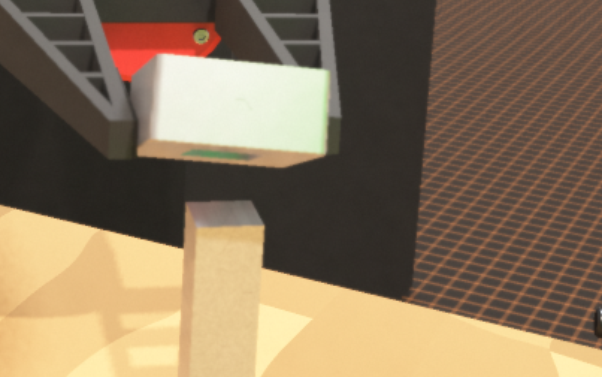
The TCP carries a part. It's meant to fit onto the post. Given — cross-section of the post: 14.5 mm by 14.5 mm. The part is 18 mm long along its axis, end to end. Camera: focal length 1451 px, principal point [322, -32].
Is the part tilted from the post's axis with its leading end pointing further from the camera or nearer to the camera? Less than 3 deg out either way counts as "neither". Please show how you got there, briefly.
If it were straight, the part would be seen about 70° from end-on
It's seen about 95° from end-on
Its upper end leans 95 - 70 = 25° further from the camera, so its leading end points nearer to the camera
Answer: Nearer
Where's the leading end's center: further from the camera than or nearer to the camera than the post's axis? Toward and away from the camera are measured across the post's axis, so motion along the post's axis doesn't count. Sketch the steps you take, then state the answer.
Leading end at [221, 155], post at [224, 213]
Gap along the axis ≈ 13.8 mm
Pushed straight on, it lands at [218, 215]
Its miss has a component of 2.3 px nearer to the camera
Scale that way ≈ 1.74 px/mm
Offset = 2.3 / 1.74 = 1.3 mm
Answer: Nearer
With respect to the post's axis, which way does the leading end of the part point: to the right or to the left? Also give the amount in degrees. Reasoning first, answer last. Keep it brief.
Leading end at [221, 155]
10 mm back along its center line: [224, 108]
If it were straight, that would be at [224, 110]
The difference has a component of 0.8 px to the right
At about 4.68 px/mm, that's 0.8 / 4.68 = 0.2 mm
Its upper end leans asin(0.2 / 10) = 1° that way, so its leading end points to the left
Answer: 1 deg left
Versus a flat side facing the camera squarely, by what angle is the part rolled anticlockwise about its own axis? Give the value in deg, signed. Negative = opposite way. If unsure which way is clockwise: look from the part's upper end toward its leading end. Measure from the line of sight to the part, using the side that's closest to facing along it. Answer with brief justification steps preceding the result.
Across its leading end, its midline runs from [136, 148] to [304, 162]
Square to the camera, that would run from [135, 149] to [307, 160]
So it's rolled about 12° anticlockwise
Answer: 12
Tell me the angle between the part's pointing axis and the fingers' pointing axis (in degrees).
66
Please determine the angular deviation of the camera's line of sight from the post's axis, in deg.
68
